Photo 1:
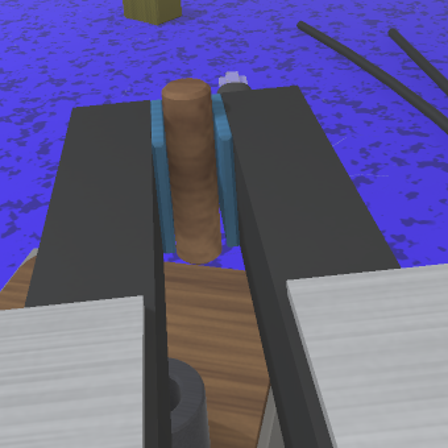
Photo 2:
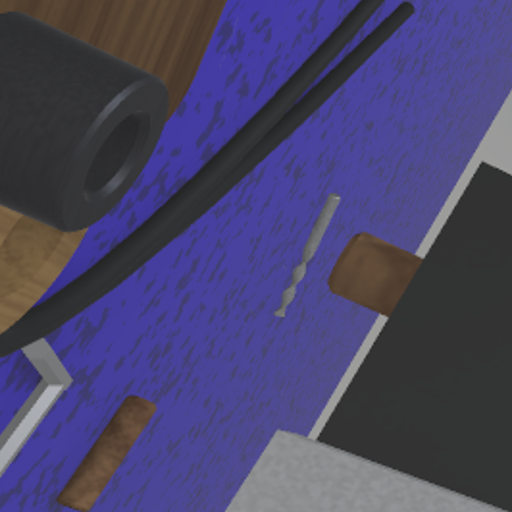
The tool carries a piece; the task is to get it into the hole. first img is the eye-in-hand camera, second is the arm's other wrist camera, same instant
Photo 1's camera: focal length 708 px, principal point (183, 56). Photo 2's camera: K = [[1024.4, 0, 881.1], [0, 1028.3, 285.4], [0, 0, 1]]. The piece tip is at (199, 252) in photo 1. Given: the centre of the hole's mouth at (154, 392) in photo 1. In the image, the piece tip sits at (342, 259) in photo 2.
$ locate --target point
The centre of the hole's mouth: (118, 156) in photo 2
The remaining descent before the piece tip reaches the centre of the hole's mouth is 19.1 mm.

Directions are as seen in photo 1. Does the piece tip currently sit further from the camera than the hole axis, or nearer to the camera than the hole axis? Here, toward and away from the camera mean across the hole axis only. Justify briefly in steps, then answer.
Photo 1: leading end at (199, 252), hole at (154, 392)
Photo 2: leading end at (342, 259), hole at (118, 156)
Let g be the gap along the axis, d the offset away from photo 1's camera, and s the offset to the right in photo 1
s ≈ 9.7 mm
In photo 1 it looks 19.6 mm out along the axis: 0.7 g + 0.71 d - 0.04 s = 19.6
In photo 2 it looks 22.2 mm out along the axis: 0.95 g + 0.21 d + 0.21 s = 22.2
Solving: g = 19.2 mm, d = 9.2 mm
So: further
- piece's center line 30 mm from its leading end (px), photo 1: (185, 86)
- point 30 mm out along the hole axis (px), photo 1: (135, 236)
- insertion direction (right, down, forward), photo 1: [0.08, 0.93, 0.35]
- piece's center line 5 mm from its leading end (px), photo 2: (386, 279)
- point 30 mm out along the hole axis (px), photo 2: (432, 298)
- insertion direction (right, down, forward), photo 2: [-0.84, -0.44, -0.31]
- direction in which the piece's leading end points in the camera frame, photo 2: [-0.84, -0.45, -0.31]
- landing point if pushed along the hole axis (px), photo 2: (159, 176)
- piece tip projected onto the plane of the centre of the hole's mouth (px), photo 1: (207, 344)
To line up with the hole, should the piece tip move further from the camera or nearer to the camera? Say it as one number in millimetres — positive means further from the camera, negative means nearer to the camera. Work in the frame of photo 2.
-13.4
